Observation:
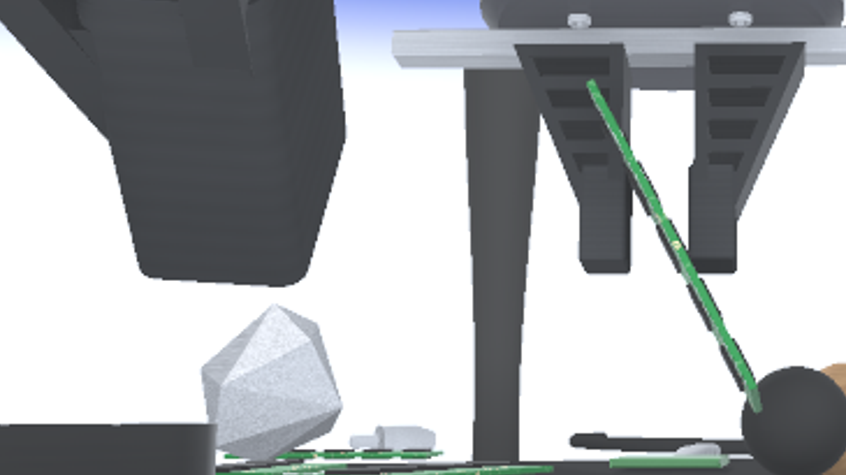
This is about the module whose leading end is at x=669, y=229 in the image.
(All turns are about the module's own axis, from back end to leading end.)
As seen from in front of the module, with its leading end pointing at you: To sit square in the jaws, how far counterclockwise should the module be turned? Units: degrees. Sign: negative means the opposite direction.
-28

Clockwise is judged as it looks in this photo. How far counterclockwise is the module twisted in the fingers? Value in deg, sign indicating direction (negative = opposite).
28
